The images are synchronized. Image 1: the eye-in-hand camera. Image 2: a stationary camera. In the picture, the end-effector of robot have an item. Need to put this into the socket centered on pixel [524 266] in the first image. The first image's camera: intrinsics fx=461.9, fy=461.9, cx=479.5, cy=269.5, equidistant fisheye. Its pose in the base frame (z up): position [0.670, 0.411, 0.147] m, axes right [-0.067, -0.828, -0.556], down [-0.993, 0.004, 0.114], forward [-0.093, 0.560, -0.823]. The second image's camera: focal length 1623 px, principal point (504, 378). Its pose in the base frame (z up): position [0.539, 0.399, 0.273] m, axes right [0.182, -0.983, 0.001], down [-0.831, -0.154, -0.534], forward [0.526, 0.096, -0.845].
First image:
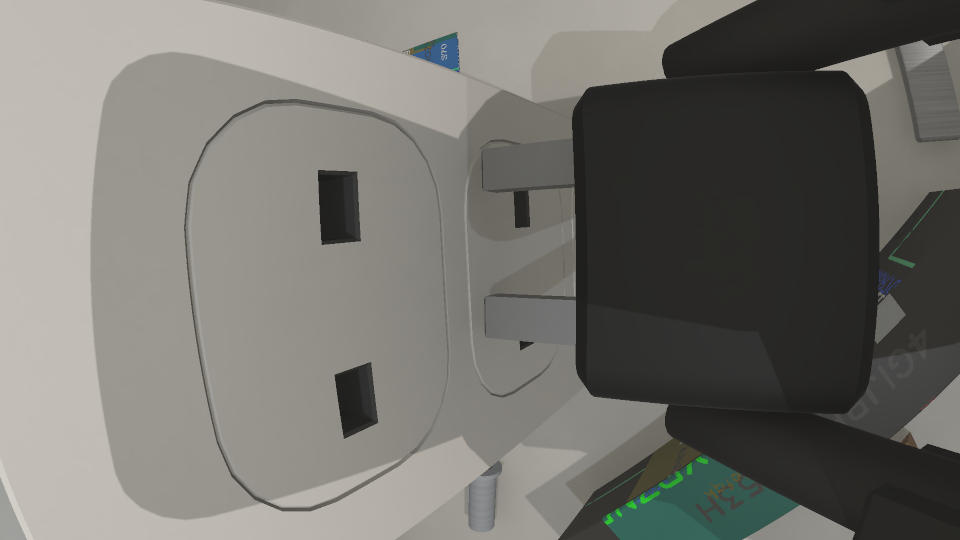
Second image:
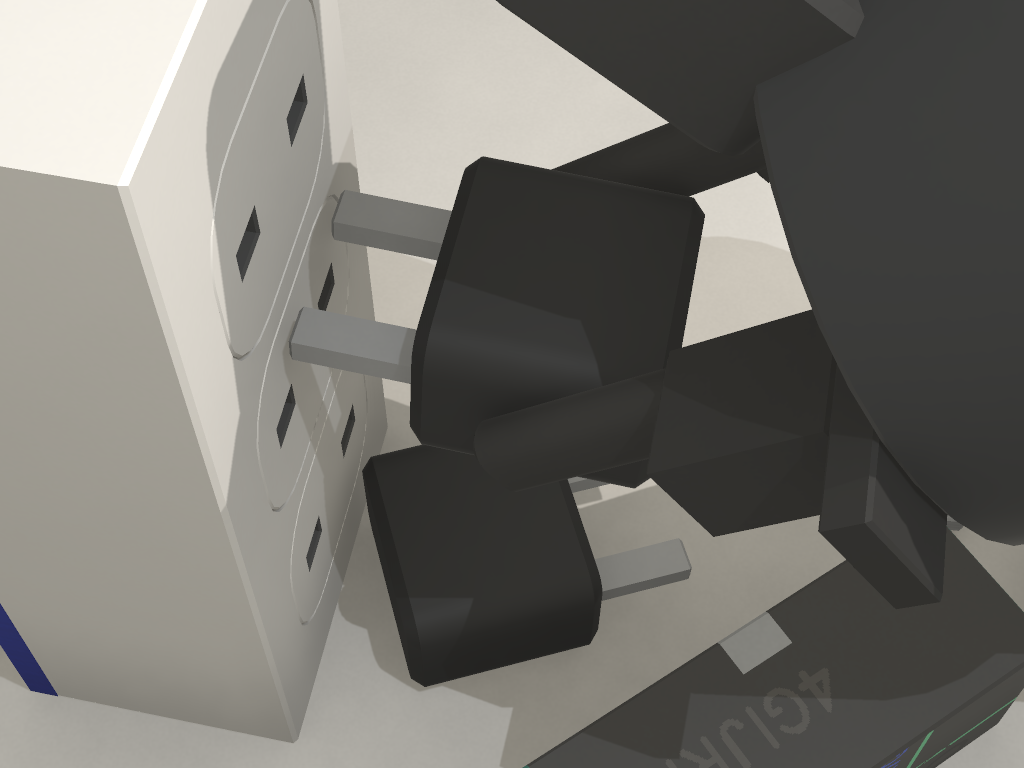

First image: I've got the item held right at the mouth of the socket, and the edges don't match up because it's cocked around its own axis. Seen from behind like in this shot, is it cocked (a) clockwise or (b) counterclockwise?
a
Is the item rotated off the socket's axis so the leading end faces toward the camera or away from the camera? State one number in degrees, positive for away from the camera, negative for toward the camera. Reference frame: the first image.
-3
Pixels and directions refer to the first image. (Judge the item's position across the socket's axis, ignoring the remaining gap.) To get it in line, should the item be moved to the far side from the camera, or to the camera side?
To the far side from the camera, 14 mm.
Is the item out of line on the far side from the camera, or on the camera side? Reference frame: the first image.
On the camera side, 14 mm.
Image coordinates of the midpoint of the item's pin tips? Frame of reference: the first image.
(488, 243)
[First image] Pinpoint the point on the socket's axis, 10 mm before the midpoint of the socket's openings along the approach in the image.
(576, 267)
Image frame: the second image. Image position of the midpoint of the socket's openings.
(306, 353)
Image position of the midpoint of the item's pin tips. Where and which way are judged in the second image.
(316, 271)
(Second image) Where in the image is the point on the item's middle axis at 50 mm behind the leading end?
(664, 342)
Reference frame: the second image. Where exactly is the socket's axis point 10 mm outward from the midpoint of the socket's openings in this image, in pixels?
(372, 365)
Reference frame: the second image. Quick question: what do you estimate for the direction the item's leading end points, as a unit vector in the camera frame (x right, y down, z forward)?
[-0.98, -0.20, 0.07]
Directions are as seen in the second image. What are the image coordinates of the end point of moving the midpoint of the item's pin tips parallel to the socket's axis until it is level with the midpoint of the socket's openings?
(306, 269)
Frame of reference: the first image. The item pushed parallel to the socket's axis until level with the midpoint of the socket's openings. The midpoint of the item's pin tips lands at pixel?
(480, 243)
